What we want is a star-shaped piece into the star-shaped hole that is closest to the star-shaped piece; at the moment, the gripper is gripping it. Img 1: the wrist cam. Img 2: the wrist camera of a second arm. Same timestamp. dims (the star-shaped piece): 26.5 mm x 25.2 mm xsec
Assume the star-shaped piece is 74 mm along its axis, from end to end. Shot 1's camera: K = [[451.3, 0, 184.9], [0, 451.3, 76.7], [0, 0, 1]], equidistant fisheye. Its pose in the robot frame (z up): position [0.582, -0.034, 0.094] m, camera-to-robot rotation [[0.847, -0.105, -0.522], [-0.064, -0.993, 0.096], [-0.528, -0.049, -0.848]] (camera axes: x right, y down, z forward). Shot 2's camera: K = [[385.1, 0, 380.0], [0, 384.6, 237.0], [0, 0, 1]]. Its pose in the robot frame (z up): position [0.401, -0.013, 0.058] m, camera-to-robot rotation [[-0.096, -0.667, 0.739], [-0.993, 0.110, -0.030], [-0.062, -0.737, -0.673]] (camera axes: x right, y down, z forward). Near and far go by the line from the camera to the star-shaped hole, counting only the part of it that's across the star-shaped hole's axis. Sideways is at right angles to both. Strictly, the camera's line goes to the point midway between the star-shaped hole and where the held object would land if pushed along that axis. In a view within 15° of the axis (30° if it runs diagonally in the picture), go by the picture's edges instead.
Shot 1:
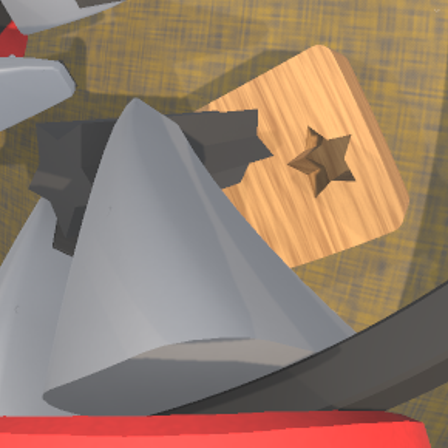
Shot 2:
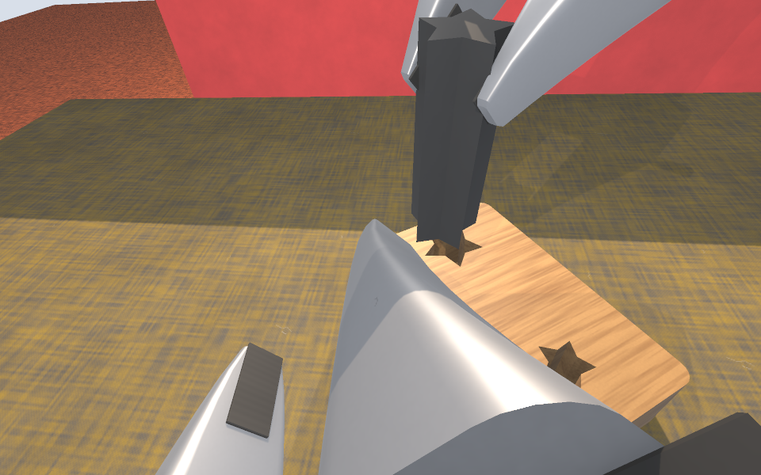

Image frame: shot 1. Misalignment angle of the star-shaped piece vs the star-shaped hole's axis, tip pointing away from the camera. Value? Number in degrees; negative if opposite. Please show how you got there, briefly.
Tip at [238, 142]
50 mm back along its center line: [137, 162]
If it were straight, that would be at [151, 158]
The difference has a component of 14.7 px away from the camera
At about 3.2 px/mm, that's 14.7 / 3.2 = 4.6 mm
Its rear end leans asin(4.6 / 50) = 5° that way, so its tip points toward the camera
Final answer: -5
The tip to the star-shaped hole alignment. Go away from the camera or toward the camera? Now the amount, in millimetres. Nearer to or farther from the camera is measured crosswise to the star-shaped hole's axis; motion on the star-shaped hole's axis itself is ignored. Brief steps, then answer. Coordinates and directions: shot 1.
Shot 1: tip at [238, 142], star-shaped hole at [323, 161]
Shot 2: tip at [441, 225], star-shaped hole at [451, 244]
Let g be the gap along the axis, d the offset away from shot 1's camera, and s the offset downward in shot 1
s ≈ -15.5 mm
In shot 1 it looks 23.0 mm out along the axis: 0.28 g + 0.95 d + 0.15 s = 23.0
In shot 2 it looks 7.5 mm out along the axis: 0.73 g - 0.59 d + 0.35 s = 7.5
Solving: g = 31.7 mm, d = 17.3 mm
Final answer: toward, 17.3 mm
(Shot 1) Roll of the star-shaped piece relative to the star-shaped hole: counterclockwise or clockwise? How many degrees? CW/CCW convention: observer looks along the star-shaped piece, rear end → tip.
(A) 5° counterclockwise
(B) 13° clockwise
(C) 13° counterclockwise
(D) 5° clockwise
C
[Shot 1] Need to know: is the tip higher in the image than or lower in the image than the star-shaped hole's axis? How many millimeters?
higher, 15.5 mm
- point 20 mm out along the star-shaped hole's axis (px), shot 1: [308, 168]
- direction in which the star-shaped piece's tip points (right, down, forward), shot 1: [0.60, 0.02, 0.80]
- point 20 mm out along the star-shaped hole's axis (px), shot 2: [453, 213]
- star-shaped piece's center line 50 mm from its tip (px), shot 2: [455, 111]
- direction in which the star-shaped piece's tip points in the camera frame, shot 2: [0.03, 0.68, 0.74]
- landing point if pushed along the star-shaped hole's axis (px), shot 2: [438, 278]
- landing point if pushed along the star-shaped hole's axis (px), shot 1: [272, 136]
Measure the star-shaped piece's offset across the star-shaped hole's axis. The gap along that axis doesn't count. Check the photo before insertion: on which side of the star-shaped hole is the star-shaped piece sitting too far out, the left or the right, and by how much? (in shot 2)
The left, 4.9 mm
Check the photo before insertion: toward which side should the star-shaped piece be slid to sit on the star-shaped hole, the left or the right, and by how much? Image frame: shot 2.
The right, 4.9 mm
